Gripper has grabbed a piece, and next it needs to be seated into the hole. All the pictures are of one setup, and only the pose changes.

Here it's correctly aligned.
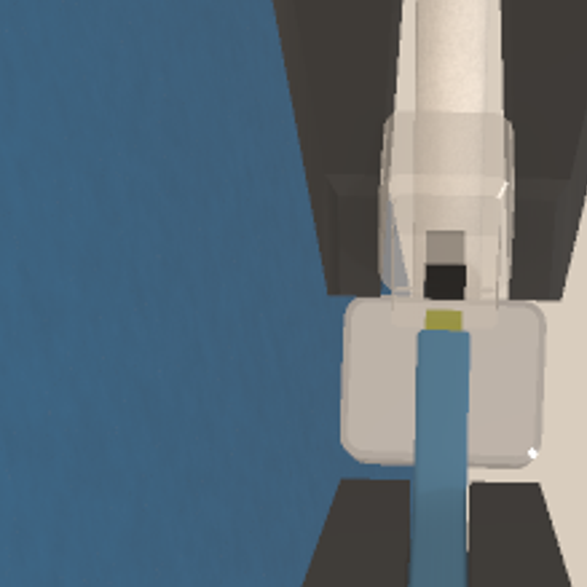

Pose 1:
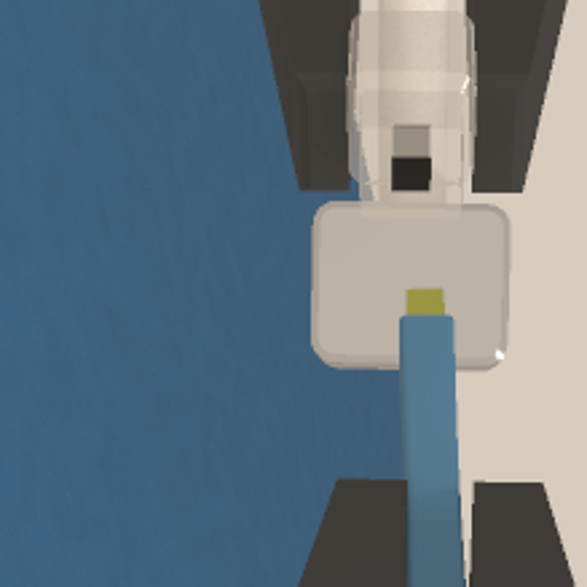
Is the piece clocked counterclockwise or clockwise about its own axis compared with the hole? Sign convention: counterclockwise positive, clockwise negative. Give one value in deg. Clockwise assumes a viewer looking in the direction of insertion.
0
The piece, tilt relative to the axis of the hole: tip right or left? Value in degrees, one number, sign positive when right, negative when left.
-1
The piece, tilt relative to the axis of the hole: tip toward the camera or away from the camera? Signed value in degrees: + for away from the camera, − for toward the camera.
-3
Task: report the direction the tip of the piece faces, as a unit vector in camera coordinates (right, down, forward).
[-0.02, -0.73, 0.68]

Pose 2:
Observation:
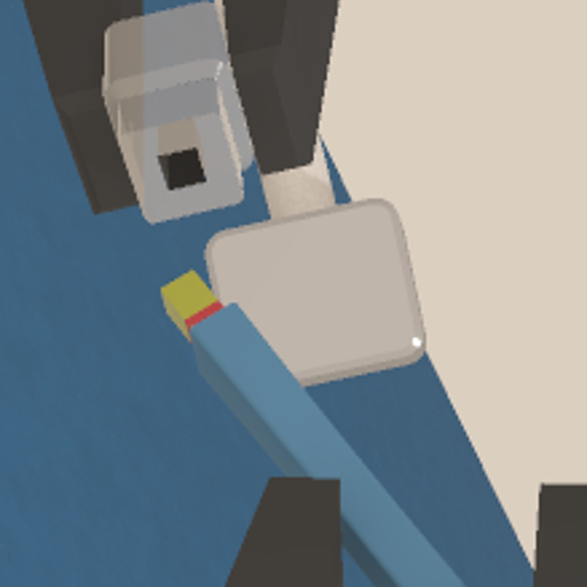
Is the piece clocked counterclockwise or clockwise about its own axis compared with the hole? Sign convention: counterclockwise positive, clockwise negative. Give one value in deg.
-1
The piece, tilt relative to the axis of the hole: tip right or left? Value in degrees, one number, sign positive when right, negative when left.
-30
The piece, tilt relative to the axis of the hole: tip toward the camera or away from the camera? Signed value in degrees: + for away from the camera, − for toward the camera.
-17
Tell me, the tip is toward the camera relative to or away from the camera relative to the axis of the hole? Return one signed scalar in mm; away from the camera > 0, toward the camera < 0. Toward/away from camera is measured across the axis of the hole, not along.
-4.3
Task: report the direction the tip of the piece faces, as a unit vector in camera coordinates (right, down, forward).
[-0.58, -0.72, 0.37]

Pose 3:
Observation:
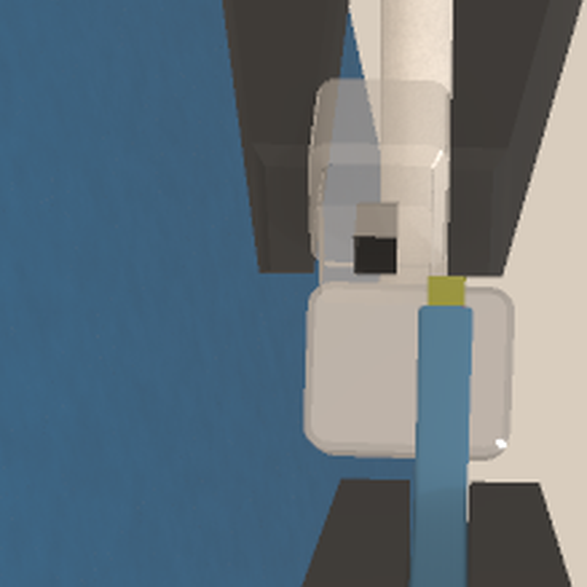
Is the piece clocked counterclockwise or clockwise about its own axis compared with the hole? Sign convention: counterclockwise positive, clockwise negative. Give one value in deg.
0
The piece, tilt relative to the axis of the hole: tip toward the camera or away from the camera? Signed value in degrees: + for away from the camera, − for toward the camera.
-8
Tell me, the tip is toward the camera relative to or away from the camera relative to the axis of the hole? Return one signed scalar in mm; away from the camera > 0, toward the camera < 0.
1.9
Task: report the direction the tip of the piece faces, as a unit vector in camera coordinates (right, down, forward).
[0.03, -0.77, 0.64]

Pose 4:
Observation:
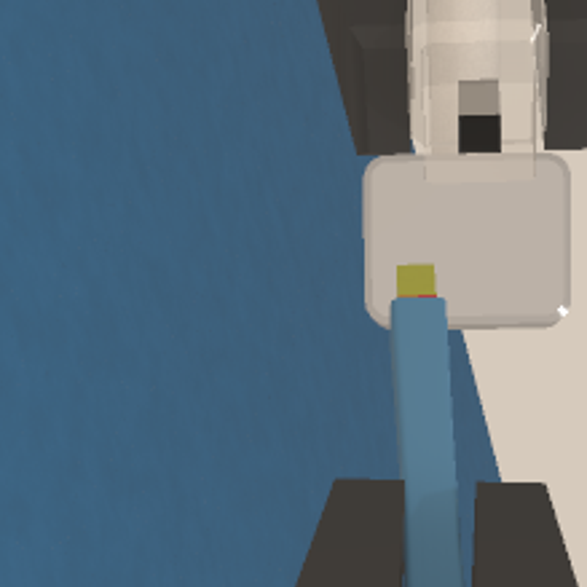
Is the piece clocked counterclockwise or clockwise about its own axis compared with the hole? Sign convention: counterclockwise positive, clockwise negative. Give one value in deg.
-2
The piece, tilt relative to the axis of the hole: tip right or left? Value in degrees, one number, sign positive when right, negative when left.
-2
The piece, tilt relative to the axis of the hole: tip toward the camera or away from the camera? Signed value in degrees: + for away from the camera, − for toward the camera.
-7
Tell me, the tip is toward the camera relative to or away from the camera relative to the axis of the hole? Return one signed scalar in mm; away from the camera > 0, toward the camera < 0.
7.9
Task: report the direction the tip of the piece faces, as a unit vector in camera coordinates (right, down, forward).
[-0.04, -0.80, 0.60]

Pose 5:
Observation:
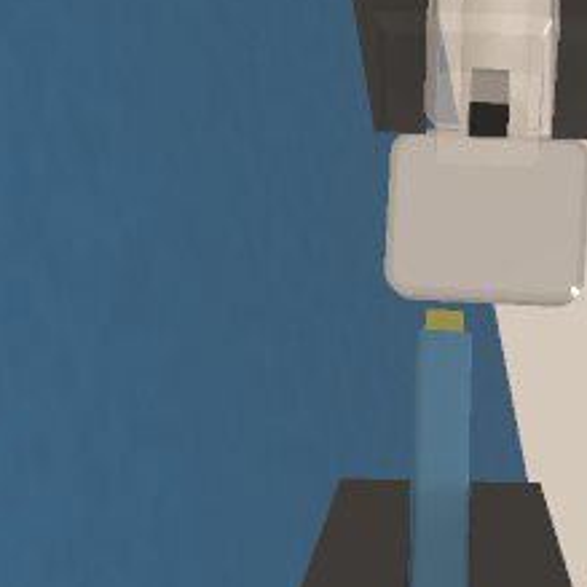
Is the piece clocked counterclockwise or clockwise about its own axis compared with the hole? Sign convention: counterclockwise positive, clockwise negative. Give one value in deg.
-3
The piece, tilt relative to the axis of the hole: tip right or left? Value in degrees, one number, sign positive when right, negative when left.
-1
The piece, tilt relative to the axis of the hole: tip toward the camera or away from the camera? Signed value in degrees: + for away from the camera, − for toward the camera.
5
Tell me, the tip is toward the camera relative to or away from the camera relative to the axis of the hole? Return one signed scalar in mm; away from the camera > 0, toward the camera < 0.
7.7
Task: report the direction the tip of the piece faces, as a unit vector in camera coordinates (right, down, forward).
[0.02, -0.67, 0.74]

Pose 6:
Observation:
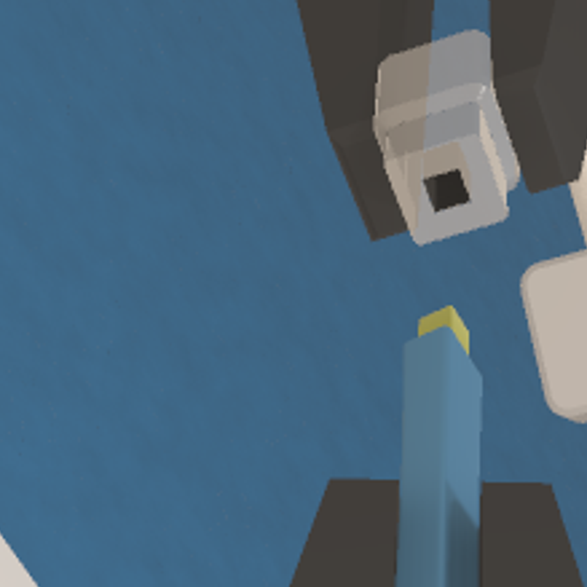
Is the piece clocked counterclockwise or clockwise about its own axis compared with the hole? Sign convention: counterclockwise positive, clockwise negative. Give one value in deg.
9
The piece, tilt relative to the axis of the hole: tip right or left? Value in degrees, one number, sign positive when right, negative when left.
0
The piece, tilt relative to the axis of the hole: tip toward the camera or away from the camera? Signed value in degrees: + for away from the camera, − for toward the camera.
-1
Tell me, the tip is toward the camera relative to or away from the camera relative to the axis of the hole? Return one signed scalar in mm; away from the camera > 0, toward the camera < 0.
0.0
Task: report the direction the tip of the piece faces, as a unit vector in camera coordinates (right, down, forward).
[0.02, -0.67, 0.74]

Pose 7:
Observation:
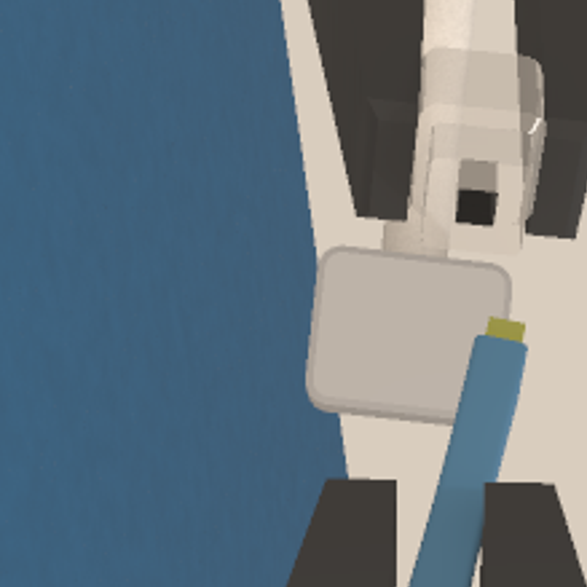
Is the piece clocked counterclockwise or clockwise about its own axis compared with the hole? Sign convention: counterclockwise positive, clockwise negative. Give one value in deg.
-1
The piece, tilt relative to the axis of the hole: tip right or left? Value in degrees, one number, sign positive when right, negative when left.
8
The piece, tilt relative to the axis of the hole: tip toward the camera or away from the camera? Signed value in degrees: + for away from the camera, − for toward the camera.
2
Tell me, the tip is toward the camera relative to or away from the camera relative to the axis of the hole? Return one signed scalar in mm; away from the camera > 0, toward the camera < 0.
0.5
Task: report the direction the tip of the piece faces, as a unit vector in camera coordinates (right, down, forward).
[0.17, -0.64, 0.75]
